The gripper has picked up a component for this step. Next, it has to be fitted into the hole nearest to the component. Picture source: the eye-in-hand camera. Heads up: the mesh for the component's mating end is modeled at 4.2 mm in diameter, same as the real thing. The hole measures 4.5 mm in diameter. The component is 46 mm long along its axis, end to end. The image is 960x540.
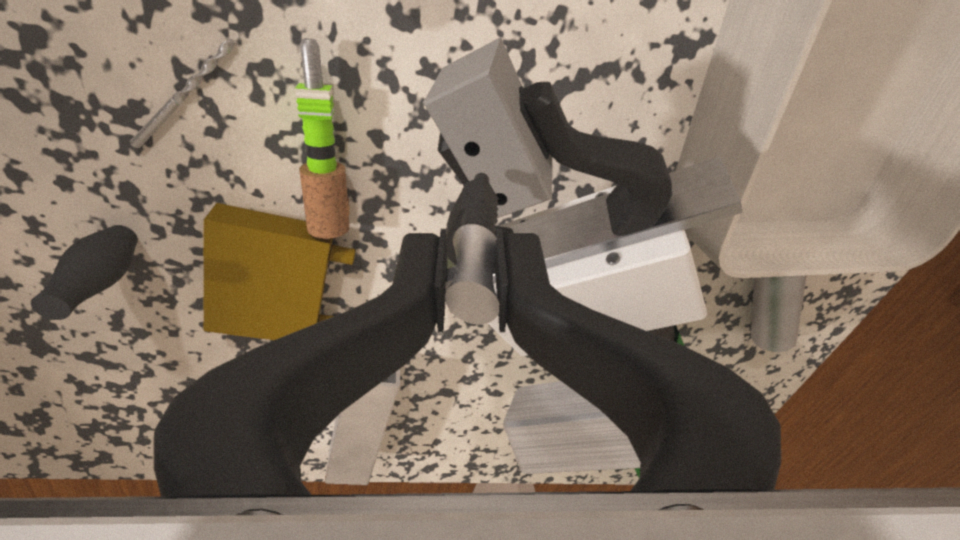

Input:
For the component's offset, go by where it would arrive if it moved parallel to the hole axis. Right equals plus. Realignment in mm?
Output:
-4.6 mm
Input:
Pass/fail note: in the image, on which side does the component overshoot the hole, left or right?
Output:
Right
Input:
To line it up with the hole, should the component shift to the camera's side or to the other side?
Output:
the camera's side
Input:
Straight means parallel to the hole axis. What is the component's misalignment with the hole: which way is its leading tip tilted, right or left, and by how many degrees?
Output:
Left, 5.0 degrees
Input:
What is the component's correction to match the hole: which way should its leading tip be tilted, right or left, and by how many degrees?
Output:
Right, 5.0 degrees
